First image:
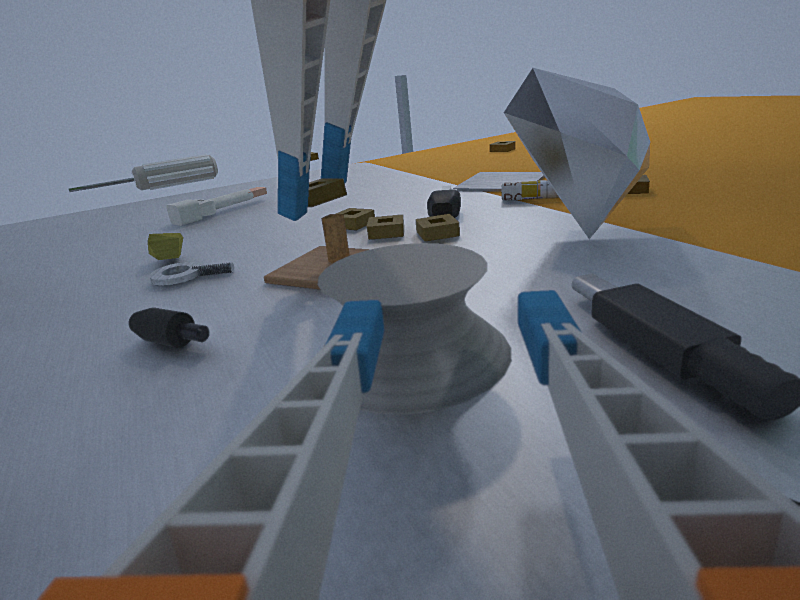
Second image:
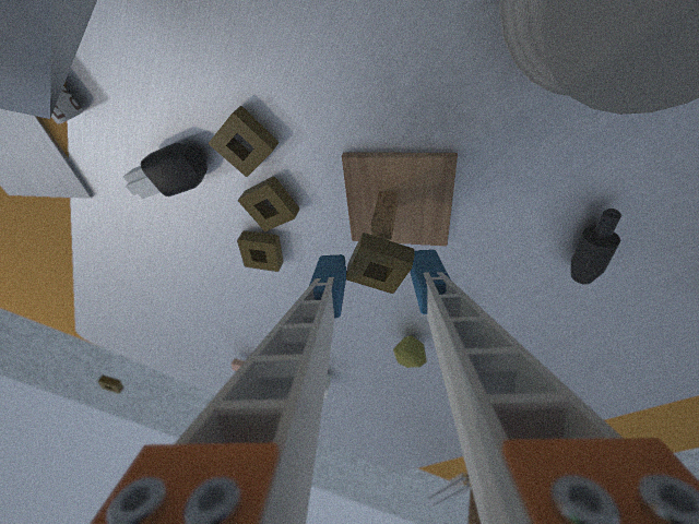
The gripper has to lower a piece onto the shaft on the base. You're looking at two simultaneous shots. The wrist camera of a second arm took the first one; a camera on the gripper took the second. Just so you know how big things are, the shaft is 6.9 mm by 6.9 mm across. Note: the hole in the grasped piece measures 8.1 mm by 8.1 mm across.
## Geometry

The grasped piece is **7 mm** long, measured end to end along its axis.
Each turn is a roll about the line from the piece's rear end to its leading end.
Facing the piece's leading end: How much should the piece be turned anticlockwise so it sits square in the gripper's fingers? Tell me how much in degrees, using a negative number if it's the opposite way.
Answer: -22

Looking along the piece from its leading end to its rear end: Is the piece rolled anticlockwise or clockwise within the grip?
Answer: anticlockwise
